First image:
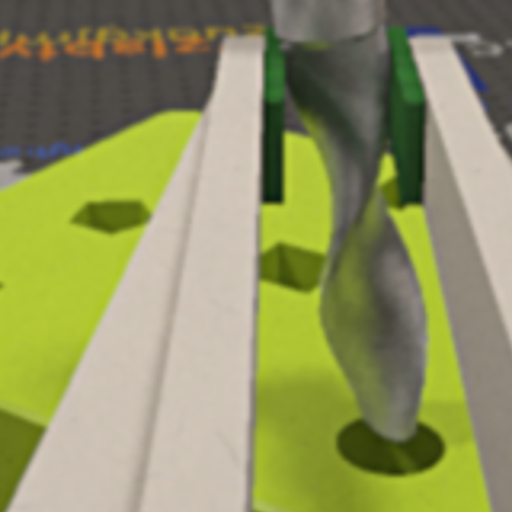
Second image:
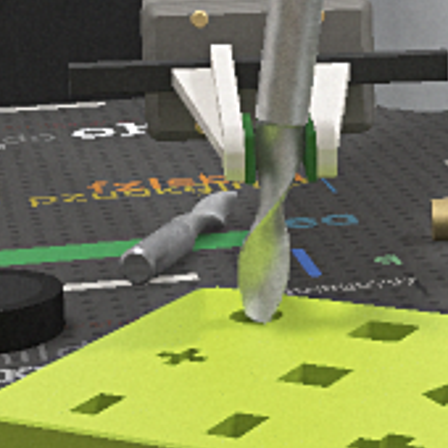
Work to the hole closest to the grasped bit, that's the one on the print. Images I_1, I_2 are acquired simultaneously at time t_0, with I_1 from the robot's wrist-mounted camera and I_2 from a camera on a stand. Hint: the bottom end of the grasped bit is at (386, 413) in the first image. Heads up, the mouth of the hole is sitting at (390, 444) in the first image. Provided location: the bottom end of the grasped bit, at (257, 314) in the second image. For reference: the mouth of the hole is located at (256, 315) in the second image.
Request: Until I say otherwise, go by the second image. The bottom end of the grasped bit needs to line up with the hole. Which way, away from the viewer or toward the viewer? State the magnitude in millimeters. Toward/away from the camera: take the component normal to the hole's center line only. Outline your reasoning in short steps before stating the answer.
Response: The second image: bottom at (257, 314), hole at (256, 315)
The first image: bottom at (386, 413), hole at (390, 444)
Let g be the gap along the axis, d the offset away from the second image's camera, and s the offset to the right in the second image
s ≈ 0.3 mm
In the second image it looks 0.2 mm out along the axis: 0.96 g + 0.29 d = 0.2
In the first image it looks 3.5 mm out along the axis: 0.85 g - 0.52 d - 0.03 s = 3.5
Solving: g = 1.5 mm, d = -4.3 mm
=> 4.3 mm away
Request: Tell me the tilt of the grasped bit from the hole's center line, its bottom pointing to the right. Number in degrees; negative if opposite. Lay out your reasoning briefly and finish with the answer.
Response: Bottom at (257, 314)
50 mm back along its center line: (281, 116)
If it were straight, that would be at (250, 114)
The difference has a component of 31.6 px to the right
At about 4.2 px/mm, that's 31.6 / 4.2 = 7.5 mm
Its top leans asin(7.5 / 50) = 9° that way, so its bottom points to the left
=> -9
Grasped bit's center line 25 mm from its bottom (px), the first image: (359, 222)
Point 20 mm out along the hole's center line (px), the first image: (393, 289)
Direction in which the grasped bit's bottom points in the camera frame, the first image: [0.15, 0.97, 0.18]
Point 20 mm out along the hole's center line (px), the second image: (253, 237)
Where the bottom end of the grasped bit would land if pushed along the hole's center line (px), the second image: (257, 320)
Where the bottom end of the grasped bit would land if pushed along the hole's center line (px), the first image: (386, 425)
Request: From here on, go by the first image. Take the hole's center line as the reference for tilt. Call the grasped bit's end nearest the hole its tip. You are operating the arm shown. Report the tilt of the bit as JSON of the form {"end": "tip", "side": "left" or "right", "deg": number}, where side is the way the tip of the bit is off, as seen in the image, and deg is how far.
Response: {"end": "tip", "side": "right", "deg": 9}
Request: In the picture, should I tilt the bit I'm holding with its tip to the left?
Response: Yes
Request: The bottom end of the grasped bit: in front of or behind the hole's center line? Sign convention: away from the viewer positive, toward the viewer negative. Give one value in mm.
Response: 4.2
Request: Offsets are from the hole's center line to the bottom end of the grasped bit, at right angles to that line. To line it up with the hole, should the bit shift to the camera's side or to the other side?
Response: the camera's side
